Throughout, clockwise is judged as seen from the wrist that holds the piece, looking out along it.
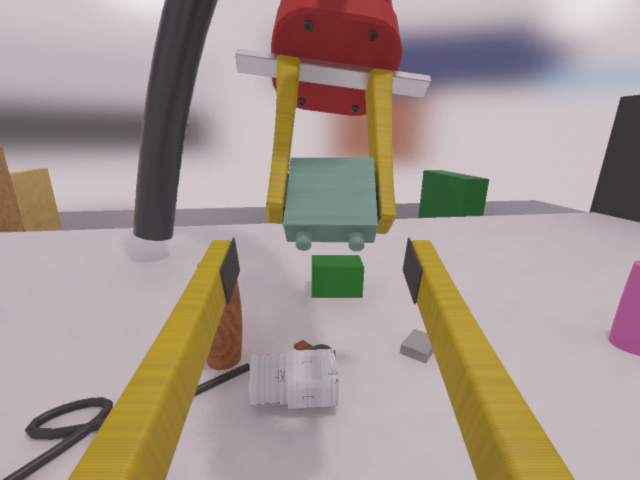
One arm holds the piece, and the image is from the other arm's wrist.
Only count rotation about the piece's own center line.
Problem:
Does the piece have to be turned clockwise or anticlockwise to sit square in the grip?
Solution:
anticlockwise
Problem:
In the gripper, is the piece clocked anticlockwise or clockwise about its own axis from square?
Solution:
clockwise
